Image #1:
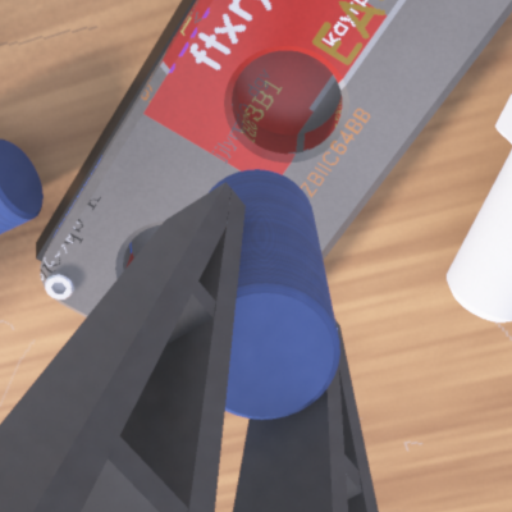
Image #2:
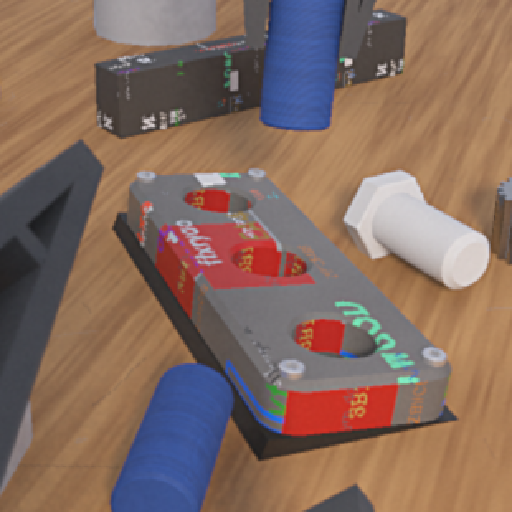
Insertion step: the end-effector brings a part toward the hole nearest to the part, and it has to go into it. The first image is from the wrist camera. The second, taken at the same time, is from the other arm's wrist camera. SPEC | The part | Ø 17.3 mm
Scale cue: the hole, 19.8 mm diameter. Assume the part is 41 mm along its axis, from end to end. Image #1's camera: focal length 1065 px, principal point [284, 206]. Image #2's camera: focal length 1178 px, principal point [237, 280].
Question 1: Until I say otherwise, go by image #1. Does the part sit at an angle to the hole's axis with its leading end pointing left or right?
Left
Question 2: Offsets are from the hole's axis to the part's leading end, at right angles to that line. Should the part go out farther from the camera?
No
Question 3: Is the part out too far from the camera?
Yes
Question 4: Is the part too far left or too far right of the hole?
left
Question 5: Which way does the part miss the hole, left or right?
left
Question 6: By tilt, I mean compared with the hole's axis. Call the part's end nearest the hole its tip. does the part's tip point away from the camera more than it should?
yes
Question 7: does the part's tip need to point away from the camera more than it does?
no
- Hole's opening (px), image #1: [286, 105]
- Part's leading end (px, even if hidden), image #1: [255, 222]
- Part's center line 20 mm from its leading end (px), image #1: [259, 278]
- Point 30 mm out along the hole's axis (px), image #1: [277, 178]
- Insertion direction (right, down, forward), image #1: [0.05, -0.45, 0.89]
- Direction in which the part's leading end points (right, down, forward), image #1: [-0.05, -0.35, 0.94]
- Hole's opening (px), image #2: [270, 258]
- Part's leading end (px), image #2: [294, 125]
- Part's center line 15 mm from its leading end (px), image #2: [300, 63]
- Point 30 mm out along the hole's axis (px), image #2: [285, 149]
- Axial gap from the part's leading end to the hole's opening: 37.7 mm
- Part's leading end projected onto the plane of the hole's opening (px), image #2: [275, 266]
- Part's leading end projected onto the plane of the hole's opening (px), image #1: [271, 124]
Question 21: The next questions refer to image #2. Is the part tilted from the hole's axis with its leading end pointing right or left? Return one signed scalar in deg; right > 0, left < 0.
+2
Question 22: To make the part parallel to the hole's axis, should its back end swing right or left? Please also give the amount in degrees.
Right, 2°
